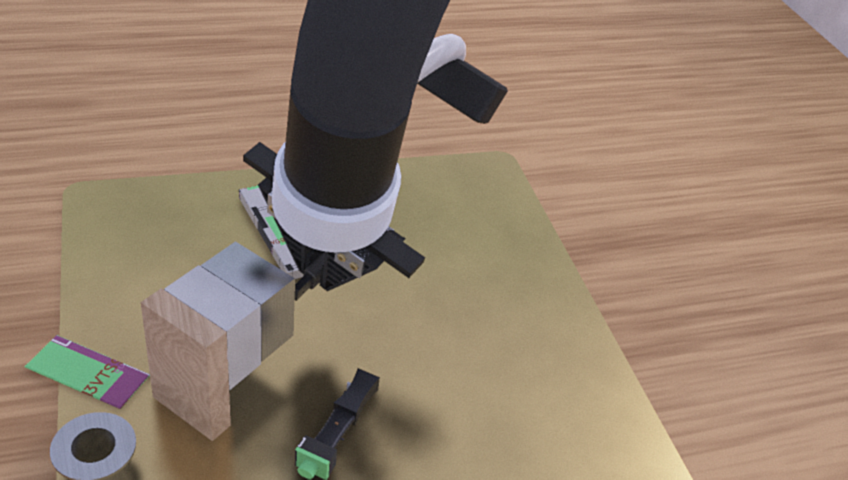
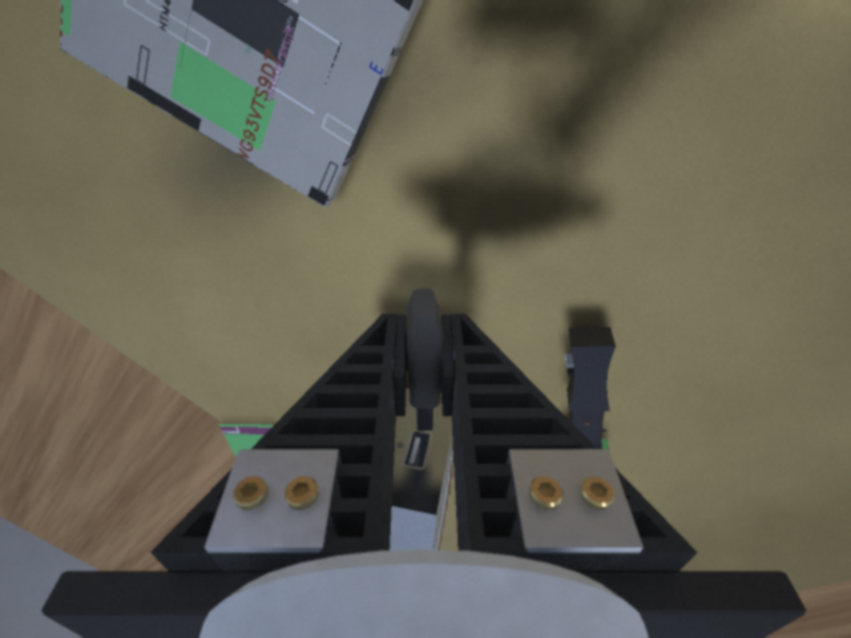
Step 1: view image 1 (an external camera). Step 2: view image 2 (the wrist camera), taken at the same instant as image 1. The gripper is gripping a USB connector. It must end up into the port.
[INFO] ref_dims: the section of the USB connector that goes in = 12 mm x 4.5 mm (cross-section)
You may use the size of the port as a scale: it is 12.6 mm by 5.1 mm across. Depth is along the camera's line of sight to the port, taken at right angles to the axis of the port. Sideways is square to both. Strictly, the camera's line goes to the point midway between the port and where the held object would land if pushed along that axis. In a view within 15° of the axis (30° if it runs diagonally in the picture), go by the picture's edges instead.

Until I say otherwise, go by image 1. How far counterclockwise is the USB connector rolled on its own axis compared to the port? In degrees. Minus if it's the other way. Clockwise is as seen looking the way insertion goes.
14
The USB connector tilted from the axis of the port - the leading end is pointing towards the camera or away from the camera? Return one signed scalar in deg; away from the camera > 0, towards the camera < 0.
6
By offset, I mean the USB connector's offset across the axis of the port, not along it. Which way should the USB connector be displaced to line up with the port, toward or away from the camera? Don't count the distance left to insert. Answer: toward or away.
toward
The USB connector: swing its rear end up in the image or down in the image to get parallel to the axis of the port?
Down
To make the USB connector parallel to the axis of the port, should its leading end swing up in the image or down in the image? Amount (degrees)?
6° up
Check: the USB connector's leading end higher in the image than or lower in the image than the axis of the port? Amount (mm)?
3 mm lower
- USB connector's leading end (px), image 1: x=294, y=293
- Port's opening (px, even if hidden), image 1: x=282, y=297
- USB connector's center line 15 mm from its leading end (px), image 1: x=311, y=276
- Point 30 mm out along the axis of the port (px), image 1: x=318, y=268
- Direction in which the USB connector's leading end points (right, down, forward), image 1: [-0.57, 0.60, -0.56]
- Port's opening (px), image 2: x=417, y=448
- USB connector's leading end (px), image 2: x=423, y=413
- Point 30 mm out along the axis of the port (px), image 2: x=423, y=368
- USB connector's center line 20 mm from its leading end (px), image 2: x=423, y=366
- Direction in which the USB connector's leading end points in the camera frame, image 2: [0.00, 0.75, 0.66]
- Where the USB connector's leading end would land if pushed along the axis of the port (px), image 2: x=422, y=437
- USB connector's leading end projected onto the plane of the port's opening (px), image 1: x=282, y=303
